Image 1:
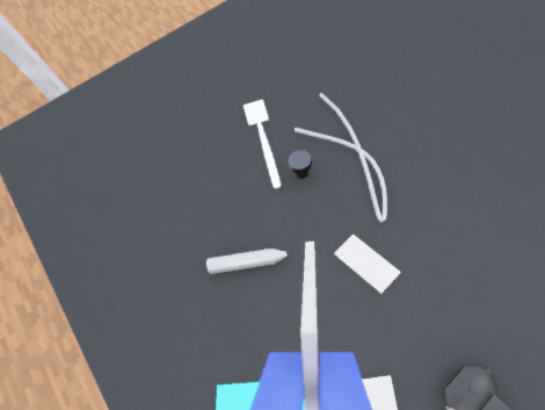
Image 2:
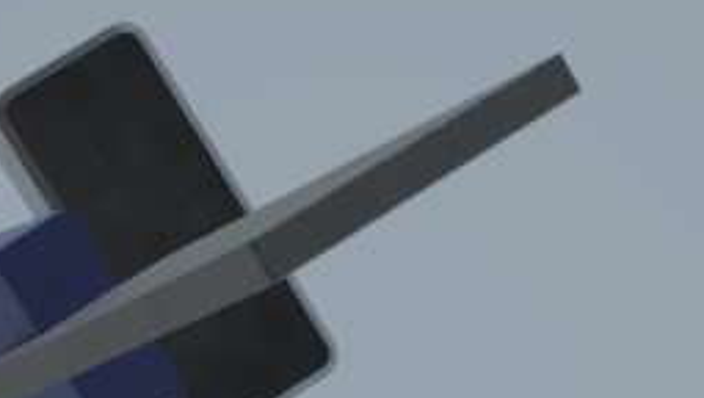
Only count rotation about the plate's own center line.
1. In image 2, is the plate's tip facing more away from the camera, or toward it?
toward
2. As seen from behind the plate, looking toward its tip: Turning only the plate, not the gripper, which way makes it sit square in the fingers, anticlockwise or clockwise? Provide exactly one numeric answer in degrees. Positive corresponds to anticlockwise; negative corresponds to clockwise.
-2
